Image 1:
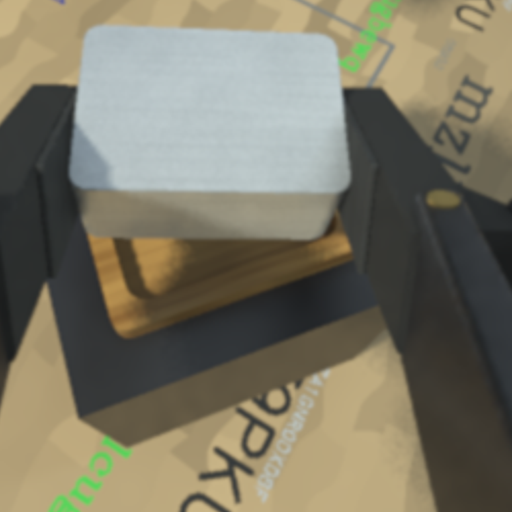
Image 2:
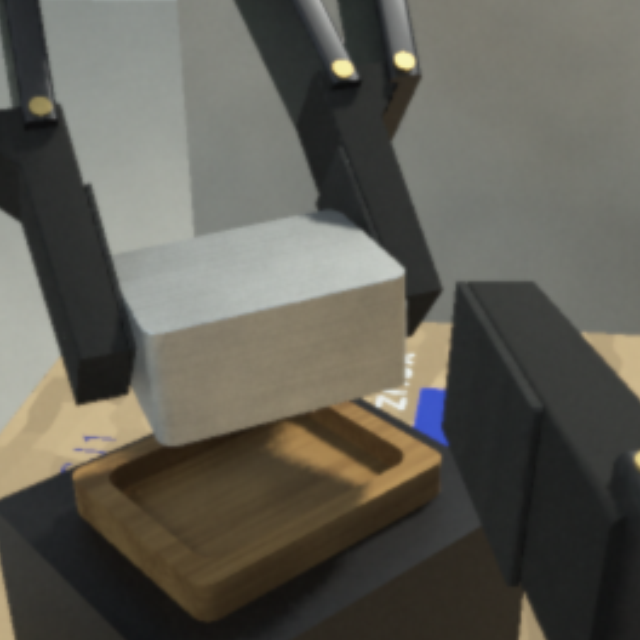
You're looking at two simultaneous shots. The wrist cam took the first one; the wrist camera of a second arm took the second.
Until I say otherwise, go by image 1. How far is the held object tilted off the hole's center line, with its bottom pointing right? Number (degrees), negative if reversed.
-2.6

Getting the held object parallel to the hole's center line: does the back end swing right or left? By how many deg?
Left, 2.6°

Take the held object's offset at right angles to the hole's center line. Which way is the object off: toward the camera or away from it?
Toward the camera, 0.9 mm.

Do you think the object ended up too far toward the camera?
Yes

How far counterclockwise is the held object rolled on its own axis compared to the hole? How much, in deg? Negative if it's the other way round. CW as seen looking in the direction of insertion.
-18.7

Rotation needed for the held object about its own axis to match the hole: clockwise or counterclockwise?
Counterclockwise

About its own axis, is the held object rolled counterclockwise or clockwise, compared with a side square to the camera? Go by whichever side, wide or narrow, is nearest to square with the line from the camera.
Counterclockwise
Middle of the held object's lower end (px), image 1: (207, 161)
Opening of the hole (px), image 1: (214, 195)
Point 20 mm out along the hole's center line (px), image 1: (215, 162)
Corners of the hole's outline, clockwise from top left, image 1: (89, 160), (285, 103), (343, 232), (131, 305)
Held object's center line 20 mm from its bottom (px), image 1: (211, 117)
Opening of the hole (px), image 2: (257, 465)
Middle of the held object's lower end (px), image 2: (260, 372)
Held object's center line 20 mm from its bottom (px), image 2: (252, 287)
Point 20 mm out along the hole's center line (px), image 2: (253, 386)
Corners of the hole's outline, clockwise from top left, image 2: (99, 474), (296, 387), (413, 456), (208, 564)
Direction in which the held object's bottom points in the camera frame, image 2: [0.07, 0.86, 0.50]
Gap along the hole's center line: 22.5 mm
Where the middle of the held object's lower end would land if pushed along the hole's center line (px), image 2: (264, 461)
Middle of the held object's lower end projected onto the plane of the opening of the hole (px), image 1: (207, 199)
